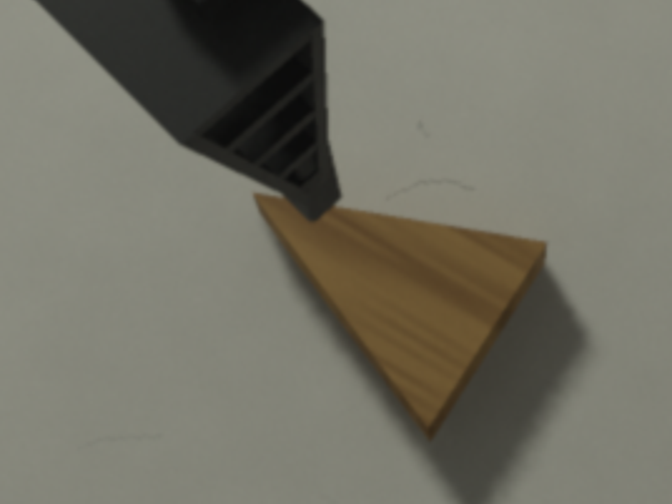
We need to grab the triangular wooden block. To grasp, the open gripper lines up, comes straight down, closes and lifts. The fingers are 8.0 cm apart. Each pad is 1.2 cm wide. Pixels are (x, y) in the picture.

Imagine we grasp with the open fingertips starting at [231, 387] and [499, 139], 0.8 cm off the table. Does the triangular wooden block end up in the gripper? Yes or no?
Yes
